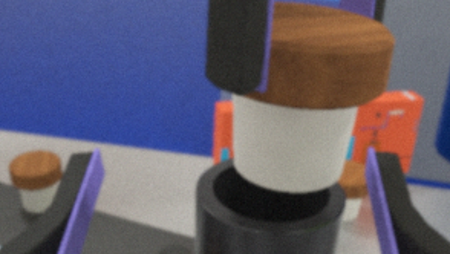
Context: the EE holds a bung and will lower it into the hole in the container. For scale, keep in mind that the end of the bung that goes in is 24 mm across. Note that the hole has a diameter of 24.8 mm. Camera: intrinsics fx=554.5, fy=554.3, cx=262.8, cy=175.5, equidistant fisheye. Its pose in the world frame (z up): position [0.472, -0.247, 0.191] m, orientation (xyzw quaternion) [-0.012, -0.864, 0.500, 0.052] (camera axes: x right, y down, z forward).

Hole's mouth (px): (271, 188)
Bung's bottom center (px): (288, 163)
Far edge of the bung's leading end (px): (289, 140)
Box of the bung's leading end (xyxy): [234, 139, 341, 191]
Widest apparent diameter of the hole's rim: 118 px
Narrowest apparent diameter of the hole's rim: 61 px
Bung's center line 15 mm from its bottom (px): (295, 94)
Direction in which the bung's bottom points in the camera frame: [-0.08, 0.87, 0.49]
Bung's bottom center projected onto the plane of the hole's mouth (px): (284, 191)
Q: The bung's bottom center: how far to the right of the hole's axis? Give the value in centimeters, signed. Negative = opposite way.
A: +0.28
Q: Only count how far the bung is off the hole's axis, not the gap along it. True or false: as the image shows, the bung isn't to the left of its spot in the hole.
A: True
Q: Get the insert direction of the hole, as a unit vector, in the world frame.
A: [0.00, 0.00, -1.00]
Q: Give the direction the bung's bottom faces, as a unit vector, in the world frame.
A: [0.00, 0.00, -1.00]
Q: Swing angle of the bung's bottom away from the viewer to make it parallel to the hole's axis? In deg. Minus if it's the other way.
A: 0
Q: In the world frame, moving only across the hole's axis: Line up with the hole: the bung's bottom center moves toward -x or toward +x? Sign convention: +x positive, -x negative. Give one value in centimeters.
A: +0.27
